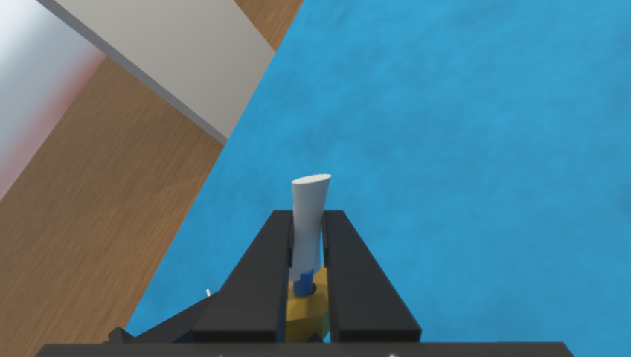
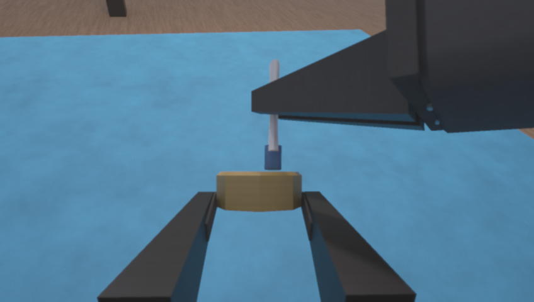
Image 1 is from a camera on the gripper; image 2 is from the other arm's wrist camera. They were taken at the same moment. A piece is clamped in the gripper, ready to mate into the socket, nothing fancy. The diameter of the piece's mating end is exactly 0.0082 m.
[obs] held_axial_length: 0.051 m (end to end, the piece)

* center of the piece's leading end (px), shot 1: (302, 290)
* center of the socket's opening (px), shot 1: (306, 287)
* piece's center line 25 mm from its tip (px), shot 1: (306, 239)
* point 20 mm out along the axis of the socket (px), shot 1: (306, 249)
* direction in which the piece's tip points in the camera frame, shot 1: [-0.09, 0.92, 0.39]
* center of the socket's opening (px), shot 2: (270, 171)
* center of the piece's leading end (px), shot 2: (272, 169)
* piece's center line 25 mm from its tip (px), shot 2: (273, 118)
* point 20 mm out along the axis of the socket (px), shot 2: (270, 130)
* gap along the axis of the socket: 0.9 mm
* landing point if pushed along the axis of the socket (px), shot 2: (272, 171)
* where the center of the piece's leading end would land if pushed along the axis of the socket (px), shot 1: (302, 291)
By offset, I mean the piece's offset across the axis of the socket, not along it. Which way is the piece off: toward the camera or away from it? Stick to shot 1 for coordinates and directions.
Toward the camera, 2.5 mm.
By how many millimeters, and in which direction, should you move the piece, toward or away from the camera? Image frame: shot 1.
2.5 mm away from the camera
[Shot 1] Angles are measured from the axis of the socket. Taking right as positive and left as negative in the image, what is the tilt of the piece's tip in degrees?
-3°
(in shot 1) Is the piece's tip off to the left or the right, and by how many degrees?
The left, 3°
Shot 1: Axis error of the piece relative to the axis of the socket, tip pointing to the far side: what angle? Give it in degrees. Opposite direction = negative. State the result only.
-1
